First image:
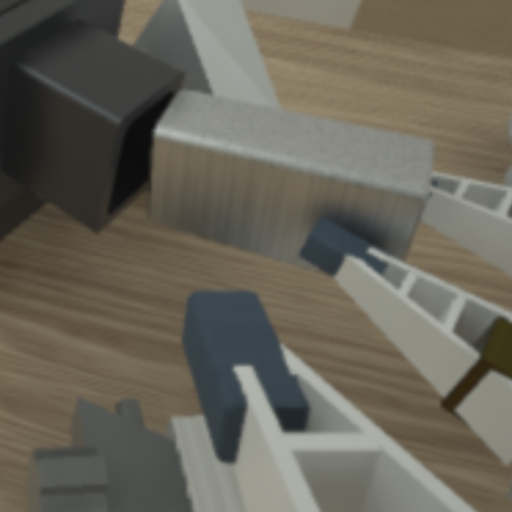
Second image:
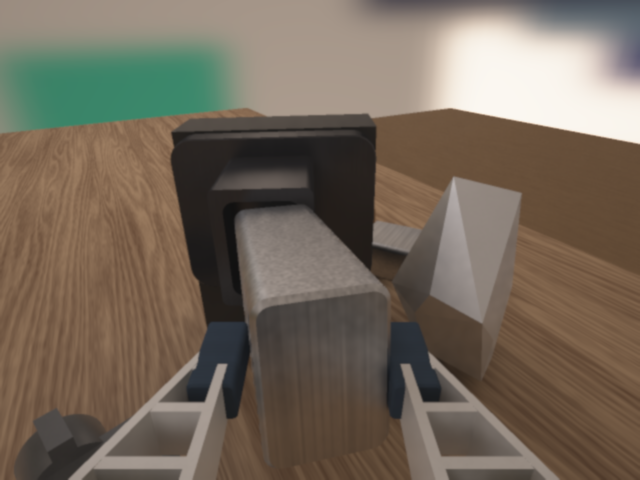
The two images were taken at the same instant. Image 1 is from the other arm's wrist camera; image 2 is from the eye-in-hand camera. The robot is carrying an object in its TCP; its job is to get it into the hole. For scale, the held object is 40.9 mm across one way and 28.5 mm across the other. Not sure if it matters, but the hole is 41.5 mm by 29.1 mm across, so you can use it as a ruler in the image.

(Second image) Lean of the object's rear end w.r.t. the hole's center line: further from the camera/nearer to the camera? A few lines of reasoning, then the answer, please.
Tip at (276, 258)
50 mm back along its center line: (302, 322)
If it were straight, that would be at (261, 351)
The difference has a component of 30.4 px nearer to the camera
At about 2.95 px/mm, that's 30.4 / 2.95 = 10.3 mm
Its rear end leans asin(10.3 / 50) = 12° that way, so its tip points further from the camera
=> nearer
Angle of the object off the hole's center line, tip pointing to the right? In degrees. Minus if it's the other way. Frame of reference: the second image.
-10
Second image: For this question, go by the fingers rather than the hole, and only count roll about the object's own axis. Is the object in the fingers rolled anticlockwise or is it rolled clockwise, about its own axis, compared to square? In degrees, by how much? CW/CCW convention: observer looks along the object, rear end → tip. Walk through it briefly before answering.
Across its tip, its midline runs from (242, 263) to (310, 254)
Square in the fingers, that would run from (242, 261) to (310, 256)
So it's rolled about 3° anticlockwise
=> anticlockwise, 3°
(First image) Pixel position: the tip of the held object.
(162, 156)
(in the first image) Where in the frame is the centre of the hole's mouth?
(139, 154)
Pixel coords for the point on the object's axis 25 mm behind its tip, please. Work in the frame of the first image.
(237, 175)
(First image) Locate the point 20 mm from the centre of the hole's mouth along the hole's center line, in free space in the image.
(191, 184)
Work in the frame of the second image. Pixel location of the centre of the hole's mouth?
(265, 251)
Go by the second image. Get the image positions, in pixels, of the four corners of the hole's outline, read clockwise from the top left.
(220, 202), (299, 200), (304, 294), (234, 295)
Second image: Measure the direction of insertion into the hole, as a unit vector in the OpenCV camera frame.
[0.00, -0.45, 0.89]
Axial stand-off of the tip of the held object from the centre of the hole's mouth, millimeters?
5.8 mm
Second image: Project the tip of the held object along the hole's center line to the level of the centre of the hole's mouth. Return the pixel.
(278, 251)
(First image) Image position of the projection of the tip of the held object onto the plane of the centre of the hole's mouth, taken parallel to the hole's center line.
(147, 148)
